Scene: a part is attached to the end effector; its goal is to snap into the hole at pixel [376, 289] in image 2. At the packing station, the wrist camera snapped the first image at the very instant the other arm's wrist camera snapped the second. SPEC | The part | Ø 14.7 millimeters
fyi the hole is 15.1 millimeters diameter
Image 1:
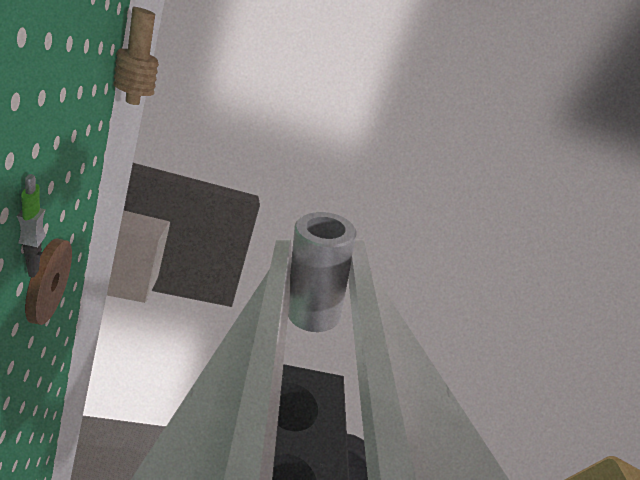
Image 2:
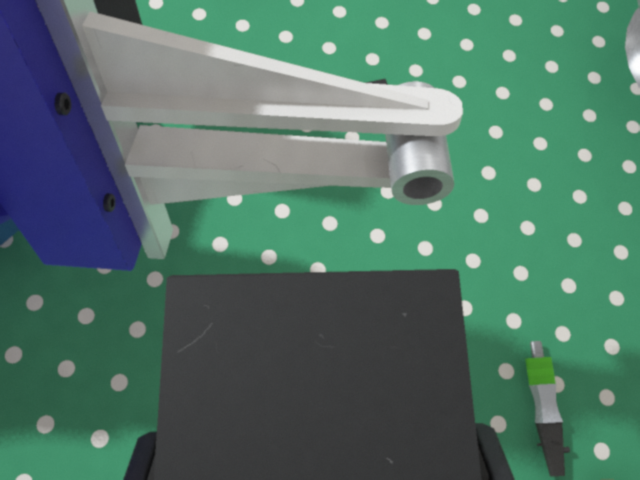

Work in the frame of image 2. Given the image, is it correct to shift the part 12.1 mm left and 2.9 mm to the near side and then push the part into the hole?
Not yet. Tilt the part's back end 10° to the near side, pivoting on its tip. Then make that move, and slide it straight in.
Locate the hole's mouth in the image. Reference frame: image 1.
(292, 406)
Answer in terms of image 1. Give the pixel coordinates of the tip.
(314, 312)
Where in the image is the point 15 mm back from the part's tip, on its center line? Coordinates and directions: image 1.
(320, 268)
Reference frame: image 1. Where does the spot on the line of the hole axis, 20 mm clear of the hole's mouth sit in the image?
(312, 359)
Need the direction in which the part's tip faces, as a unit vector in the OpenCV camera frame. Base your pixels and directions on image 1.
[-0.11, 0.82, 0.57]
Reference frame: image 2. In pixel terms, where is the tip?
(422, 188)
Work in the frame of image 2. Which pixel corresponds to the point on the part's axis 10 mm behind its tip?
(417, 154)
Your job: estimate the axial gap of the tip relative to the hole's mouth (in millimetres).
24.6 mm
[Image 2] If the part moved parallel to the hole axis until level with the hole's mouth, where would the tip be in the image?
(431, 289)
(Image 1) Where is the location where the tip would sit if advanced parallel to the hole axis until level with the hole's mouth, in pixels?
(291, 369)
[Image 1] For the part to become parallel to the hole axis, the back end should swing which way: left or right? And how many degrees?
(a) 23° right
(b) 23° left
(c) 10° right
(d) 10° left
c
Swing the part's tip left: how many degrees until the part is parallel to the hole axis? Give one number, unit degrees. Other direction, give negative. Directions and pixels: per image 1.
10
